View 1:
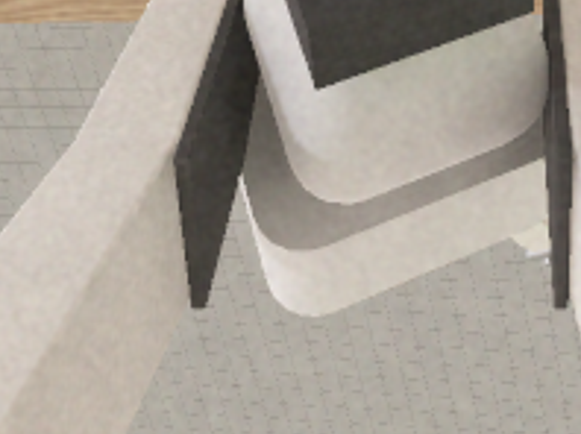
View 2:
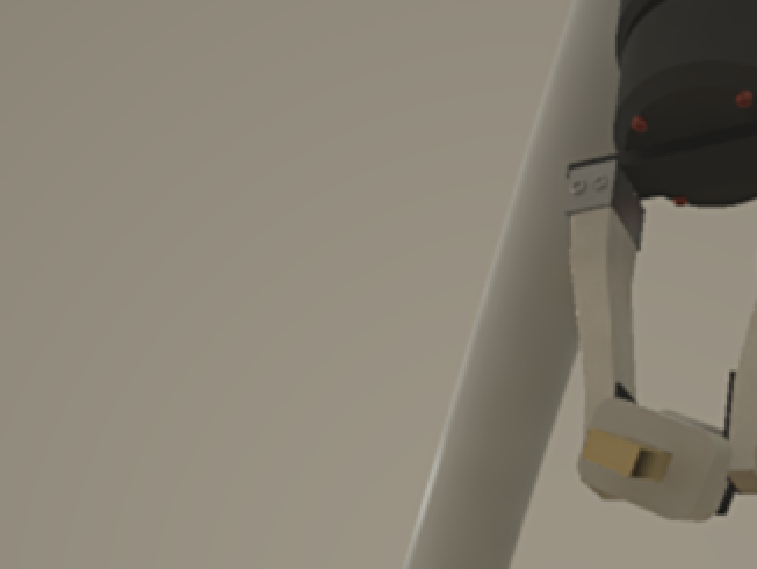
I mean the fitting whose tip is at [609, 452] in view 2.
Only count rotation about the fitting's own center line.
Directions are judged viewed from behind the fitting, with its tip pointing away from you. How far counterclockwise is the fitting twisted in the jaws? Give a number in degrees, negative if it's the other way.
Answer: +23
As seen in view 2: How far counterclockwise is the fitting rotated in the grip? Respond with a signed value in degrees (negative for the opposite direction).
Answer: -23
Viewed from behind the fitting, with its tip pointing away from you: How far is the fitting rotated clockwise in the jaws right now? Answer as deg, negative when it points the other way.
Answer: -23
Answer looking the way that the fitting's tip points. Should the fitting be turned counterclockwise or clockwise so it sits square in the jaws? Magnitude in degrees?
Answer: 23 degrees clockwise
